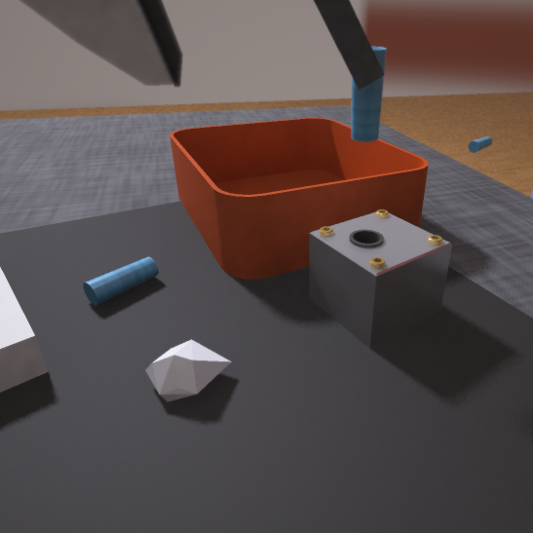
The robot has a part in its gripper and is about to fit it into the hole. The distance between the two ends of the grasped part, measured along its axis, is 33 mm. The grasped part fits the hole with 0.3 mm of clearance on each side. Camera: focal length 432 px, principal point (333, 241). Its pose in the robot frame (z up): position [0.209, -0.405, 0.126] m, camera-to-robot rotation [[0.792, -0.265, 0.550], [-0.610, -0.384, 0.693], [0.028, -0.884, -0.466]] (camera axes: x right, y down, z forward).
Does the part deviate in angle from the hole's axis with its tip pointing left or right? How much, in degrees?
0.7° right
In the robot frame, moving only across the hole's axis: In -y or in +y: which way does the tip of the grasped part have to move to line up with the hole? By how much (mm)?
2.1 mm -y
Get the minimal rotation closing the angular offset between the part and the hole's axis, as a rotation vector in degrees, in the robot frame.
[-2, 2, 0]
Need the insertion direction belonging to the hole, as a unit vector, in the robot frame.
[0.00, 0.00, -1.00]
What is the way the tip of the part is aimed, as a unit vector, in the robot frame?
[0.04, 0.03, -1.00]
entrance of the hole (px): (366, 237)
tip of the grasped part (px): (364, 137)
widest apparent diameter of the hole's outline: 27 px
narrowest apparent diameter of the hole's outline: 12 px
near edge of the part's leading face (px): (364, 142)
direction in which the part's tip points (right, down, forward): [-0.01, 0.86, 0.51]
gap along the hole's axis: 44.4 mm
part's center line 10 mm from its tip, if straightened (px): (366, 112)
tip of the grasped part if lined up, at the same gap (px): (373, 138)
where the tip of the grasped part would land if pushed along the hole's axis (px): (358, 237)
